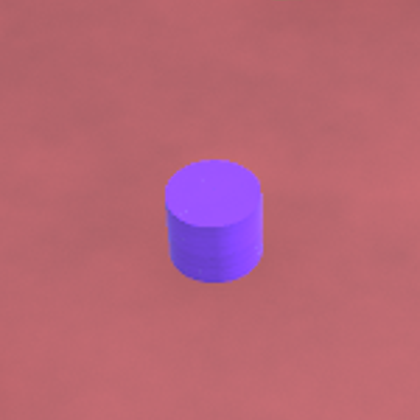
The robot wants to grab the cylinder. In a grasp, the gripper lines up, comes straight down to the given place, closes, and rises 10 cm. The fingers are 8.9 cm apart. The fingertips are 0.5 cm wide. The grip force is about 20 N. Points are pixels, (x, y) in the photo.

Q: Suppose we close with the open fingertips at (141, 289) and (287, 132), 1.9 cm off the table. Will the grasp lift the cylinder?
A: Yes.
